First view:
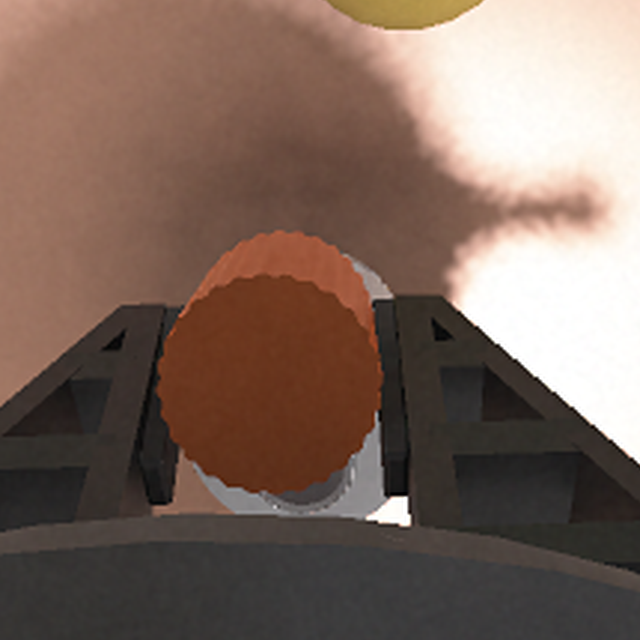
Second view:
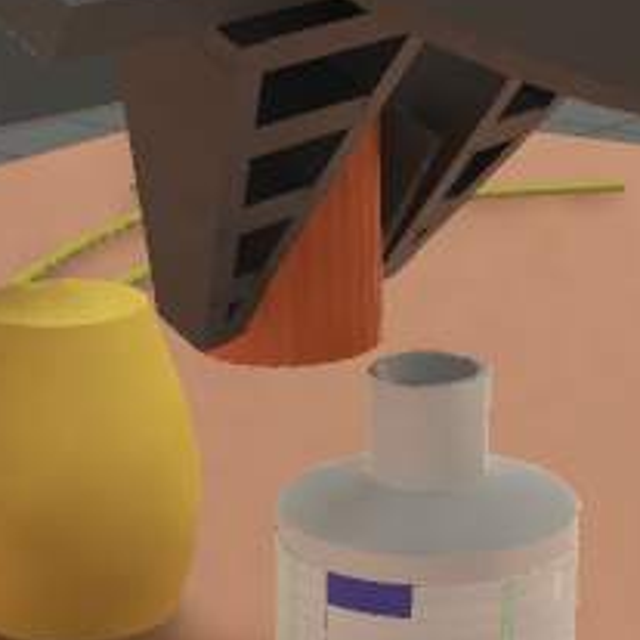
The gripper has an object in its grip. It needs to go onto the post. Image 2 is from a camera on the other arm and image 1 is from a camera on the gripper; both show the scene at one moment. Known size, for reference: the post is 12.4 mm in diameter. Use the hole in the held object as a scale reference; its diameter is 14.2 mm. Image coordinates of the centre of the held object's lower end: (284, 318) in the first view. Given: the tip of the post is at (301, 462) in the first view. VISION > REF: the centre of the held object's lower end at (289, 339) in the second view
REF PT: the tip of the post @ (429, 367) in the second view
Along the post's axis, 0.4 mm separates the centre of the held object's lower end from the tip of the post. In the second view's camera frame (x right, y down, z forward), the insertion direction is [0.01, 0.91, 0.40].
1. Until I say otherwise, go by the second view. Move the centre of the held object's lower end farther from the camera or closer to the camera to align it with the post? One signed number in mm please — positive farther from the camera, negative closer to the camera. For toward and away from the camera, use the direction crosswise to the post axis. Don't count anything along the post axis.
-8.8
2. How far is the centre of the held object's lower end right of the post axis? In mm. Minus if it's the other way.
-14.4
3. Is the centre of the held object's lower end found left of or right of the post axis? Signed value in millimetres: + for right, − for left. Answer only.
-14.4
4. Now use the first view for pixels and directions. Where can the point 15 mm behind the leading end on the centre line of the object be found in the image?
(275, 356)
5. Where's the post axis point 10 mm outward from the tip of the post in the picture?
(299, 501)
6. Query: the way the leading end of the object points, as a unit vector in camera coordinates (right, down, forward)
[0.02, -0.08, 1.00]
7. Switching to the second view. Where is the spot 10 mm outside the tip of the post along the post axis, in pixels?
(430, 271)
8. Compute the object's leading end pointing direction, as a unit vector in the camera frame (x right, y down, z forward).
[0.04, 0.91, 0.40]
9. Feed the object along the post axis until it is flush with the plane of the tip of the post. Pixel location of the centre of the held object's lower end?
(289, 343)
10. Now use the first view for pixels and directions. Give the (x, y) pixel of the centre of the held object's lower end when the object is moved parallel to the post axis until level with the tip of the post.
(284, 317)
